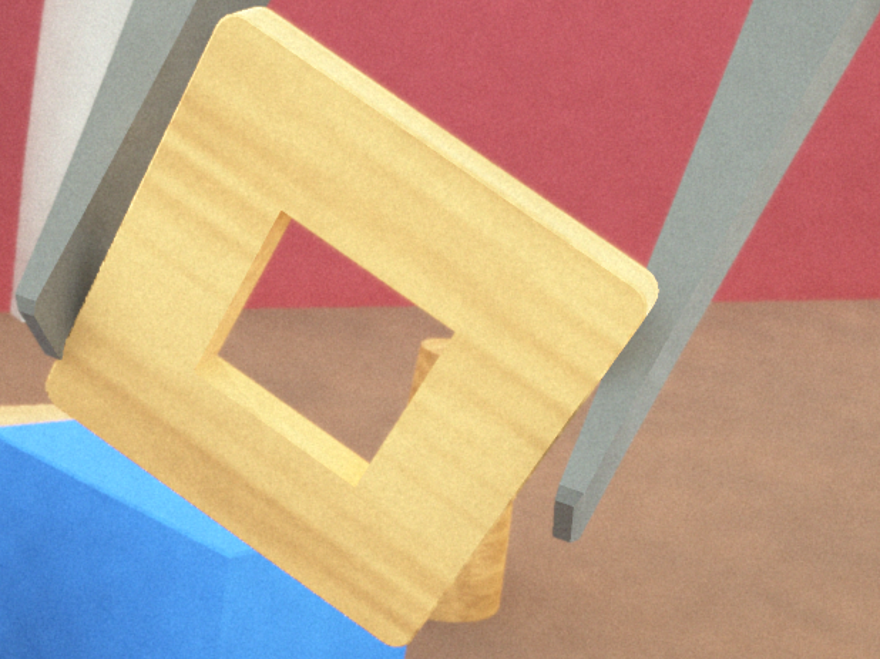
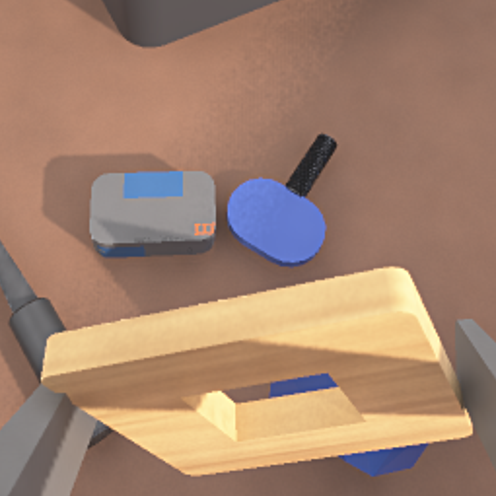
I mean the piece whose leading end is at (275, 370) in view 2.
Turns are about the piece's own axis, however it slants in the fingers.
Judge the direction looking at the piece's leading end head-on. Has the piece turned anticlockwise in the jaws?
no

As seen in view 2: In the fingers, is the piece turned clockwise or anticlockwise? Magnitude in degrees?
anticlockwise, 18 degrees
